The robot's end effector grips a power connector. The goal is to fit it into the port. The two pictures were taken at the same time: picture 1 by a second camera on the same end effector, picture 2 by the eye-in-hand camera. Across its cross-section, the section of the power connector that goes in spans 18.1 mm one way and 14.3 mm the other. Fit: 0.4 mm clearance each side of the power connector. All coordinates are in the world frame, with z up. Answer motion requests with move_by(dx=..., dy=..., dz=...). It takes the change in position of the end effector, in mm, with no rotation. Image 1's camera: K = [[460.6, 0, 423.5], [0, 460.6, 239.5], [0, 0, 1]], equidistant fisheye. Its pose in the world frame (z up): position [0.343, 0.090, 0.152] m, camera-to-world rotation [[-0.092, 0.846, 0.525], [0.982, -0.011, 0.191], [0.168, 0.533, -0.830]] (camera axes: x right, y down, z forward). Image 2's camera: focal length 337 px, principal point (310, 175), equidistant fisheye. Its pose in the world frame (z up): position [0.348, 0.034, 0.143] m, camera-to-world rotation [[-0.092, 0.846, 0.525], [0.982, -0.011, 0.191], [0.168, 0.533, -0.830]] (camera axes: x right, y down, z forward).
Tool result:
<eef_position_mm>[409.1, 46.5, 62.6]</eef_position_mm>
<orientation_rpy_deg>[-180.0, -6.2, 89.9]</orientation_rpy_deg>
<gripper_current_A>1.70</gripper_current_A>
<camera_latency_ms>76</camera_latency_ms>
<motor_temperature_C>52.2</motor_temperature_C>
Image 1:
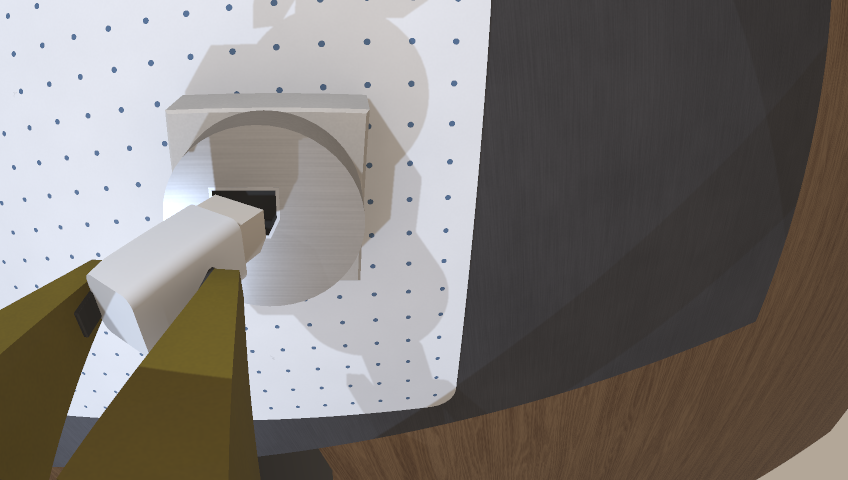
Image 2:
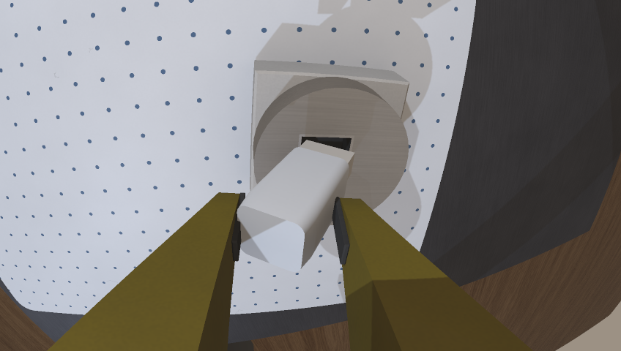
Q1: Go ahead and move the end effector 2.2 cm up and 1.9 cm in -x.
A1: move_by(dx=-19.0, dy=0.0, dz=22.0)
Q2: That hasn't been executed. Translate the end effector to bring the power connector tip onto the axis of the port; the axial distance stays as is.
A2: move_by(dx=0.1, dy=0.0, dz=0.0)
